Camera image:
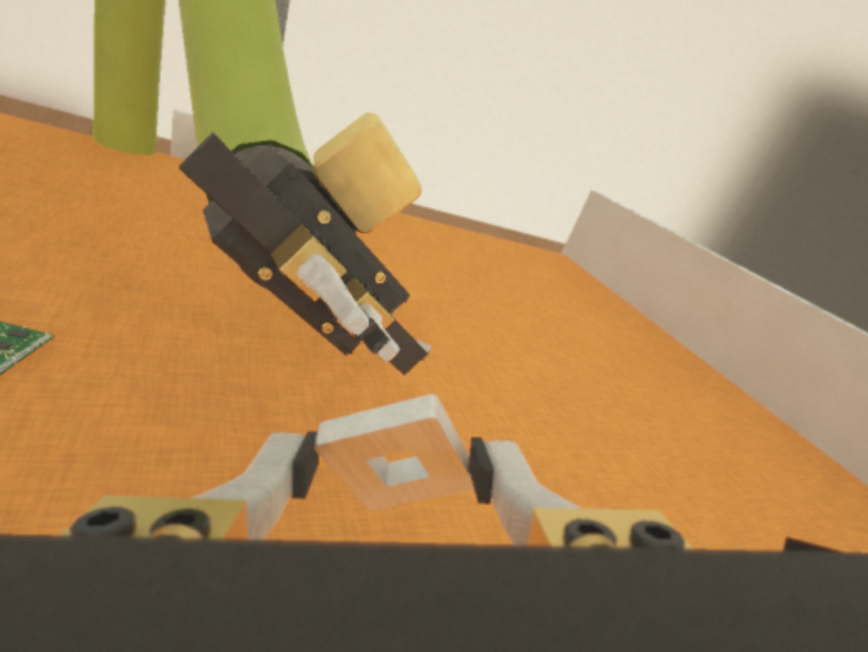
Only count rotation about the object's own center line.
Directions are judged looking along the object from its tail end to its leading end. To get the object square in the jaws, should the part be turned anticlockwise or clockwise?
Clockwise
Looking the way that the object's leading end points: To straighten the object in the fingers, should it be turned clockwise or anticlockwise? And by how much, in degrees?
25° clockwise
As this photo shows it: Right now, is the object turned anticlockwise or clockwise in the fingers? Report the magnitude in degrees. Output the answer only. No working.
25° anticlockwise
